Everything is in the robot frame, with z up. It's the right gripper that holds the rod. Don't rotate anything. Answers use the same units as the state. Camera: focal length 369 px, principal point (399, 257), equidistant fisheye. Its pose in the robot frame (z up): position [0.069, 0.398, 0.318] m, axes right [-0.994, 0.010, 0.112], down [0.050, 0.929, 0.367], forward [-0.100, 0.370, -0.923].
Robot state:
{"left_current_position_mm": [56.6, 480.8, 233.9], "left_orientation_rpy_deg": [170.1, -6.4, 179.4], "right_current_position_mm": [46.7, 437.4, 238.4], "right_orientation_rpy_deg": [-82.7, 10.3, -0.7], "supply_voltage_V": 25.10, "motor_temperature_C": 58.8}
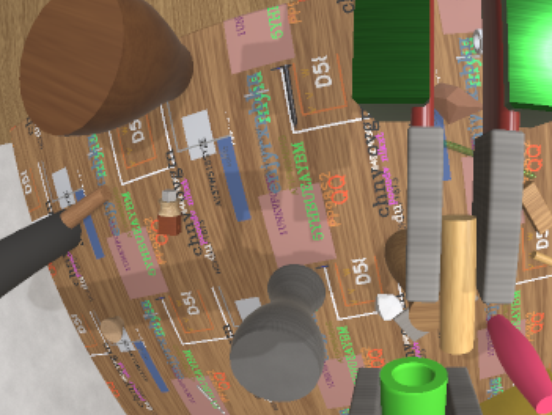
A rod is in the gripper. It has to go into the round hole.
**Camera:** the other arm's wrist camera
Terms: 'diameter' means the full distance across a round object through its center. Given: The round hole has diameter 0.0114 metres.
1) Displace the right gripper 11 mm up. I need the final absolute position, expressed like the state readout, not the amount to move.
[46.7, 437.4, 249.4]
